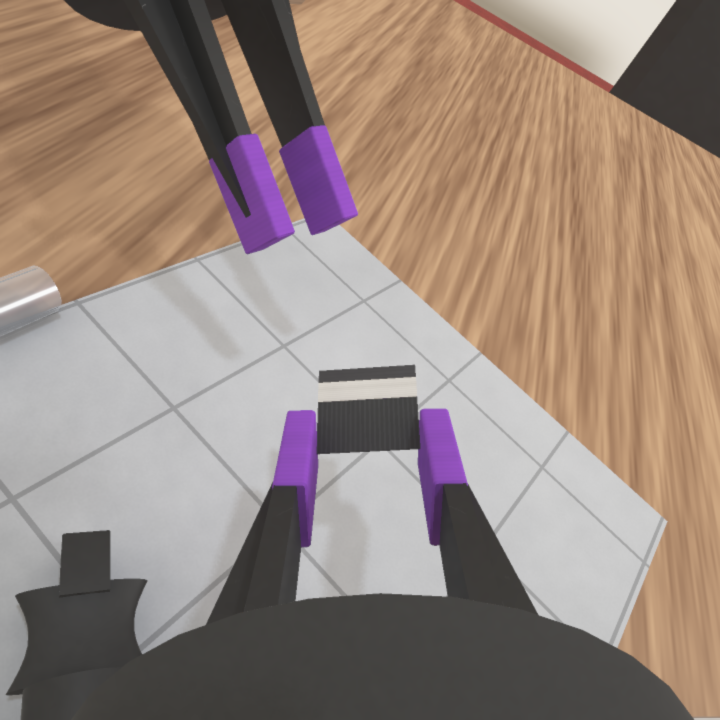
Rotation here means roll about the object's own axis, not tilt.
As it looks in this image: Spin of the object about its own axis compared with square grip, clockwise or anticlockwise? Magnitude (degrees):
Anticlockwise, 6 degrees
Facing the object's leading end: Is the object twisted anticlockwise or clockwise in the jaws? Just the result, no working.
Clockwise
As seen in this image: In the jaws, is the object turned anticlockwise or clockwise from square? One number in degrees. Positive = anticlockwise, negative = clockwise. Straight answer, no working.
6
